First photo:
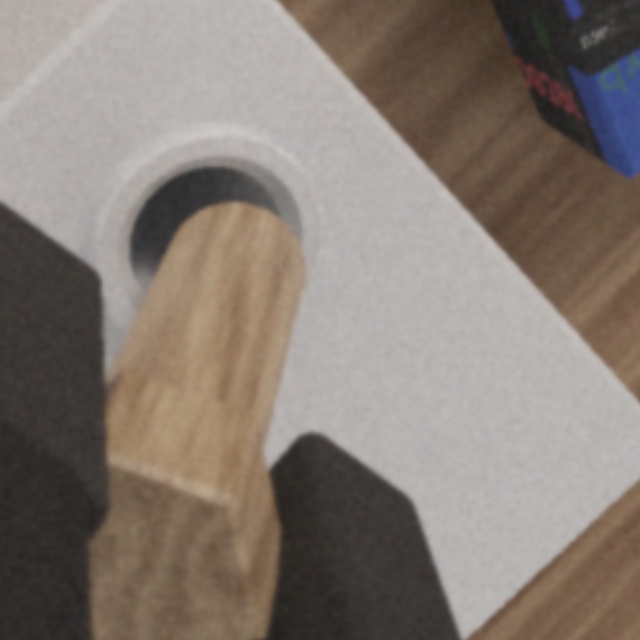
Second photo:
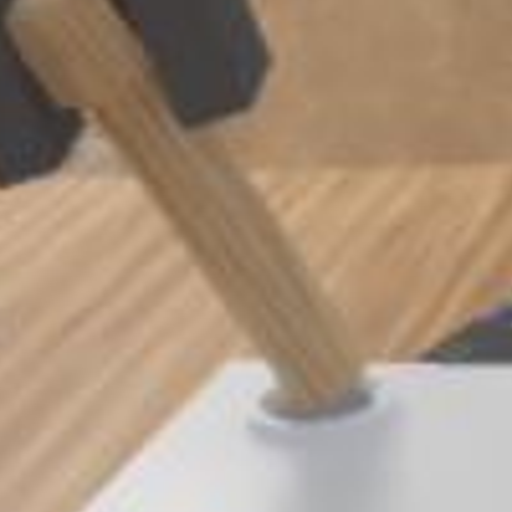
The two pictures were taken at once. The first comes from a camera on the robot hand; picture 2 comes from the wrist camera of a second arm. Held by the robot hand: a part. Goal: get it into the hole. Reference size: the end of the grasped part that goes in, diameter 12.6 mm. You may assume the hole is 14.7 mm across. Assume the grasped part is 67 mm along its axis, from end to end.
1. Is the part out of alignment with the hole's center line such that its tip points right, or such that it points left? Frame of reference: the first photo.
right
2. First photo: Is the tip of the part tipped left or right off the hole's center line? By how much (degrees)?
24.3° right
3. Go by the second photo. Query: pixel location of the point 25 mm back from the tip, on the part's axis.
[234, 238]
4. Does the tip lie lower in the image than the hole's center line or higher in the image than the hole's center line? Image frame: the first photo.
lower
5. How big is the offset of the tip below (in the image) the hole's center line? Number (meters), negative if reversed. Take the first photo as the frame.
+0.0012
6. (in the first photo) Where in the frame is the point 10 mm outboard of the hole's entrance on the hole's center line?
[246, 289]
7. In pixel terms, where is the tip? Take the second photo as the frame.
[330, 377]
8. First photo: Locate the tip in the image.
[235, 270]
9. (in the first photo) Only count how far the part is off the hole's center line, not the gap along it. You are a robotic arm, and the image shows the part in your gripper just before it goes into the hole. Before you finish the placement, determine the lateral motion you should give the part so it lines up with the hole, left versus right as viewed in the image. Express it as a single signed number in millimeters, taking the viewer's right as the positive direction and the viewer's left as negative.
-1.5 mm
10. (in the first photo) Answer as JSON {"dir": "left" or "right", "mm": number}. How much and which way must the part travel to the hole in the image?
{"dir": "left", "mm": 1.5}
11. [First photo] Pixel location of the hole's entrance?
[211, 247]
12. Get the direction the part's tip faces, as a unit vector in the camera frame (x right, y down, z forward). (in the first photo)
[0.18, -0.25, 0.95]
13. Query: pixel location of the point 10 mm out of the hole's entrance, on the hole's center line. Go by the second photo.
[311, 330]
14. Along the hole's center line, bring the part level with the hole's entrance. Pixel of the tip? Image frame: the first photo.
[226, 259]
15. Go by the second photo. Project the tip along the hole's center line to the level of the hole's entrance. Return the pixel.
[333, 396]
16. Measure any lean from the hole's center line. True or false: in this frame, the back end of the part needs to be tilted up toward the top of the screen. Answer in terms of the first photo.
False
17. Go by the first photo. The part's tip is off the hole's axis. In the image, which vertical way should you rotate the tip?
Up
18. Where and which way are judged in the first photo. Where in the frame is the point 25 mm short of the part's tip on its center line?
[203, 359]
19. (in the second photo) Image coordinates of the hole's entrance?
[320, 396]
